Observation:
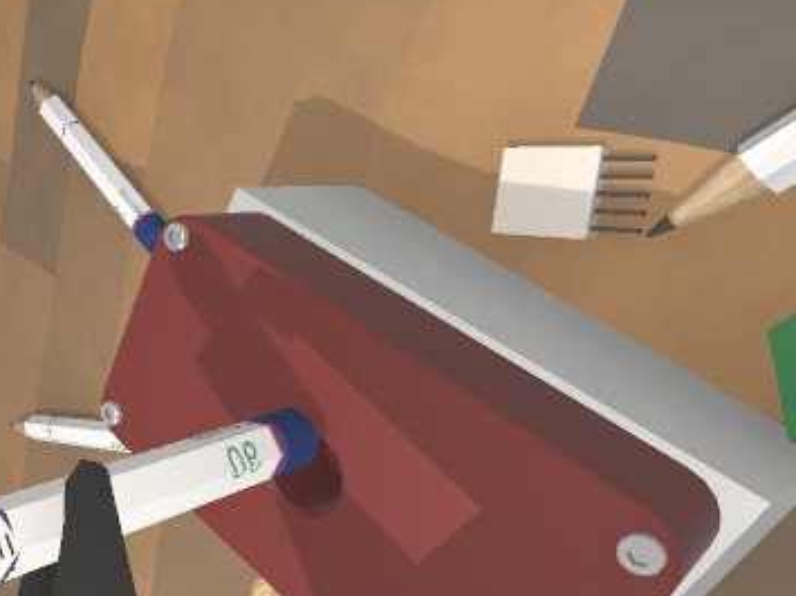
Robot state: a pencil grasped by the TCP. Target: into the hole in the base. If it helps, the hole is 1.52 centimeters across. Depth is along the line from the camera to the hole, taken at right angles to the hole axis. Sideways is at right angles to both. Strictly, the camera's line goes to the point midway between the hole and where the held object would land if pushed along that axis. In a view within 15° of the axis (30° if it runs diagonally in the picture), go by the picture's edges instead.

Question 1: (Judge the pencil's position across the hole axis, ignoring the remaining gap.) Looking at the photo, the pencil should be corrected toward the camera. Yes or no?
No
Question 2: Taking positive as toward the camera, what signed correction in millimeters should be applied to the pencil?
-4.3 mm
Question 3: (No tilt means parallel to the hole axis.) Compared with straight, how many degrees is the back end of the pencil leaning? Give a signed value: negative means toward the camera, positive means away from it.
+4°
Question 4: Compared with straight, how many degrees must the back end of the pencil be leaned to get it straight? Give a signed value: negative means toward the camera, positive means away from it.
-4°
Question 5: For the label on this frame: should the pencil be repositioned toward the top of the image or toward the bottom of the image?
Bottom
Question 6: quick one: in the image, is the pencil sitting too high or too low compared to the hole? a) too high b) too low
a
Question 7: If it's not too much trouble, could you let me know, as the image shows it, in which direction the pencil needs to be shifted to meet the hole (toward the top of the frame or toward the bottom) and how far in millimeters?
Toward the bottom of the frame, 6.4 mm
